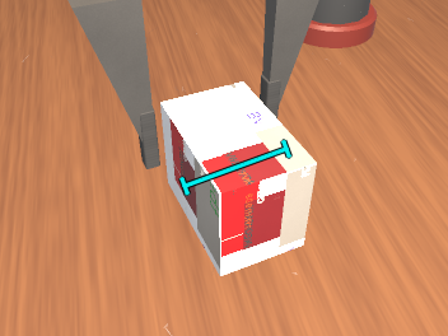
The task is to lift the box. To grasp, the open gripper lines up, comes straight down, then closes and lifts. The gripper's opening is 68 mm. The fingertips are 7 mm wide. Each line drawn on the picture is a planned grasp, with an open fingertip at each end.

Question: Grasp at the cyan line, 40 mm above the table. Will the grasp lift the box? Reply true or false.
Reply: true
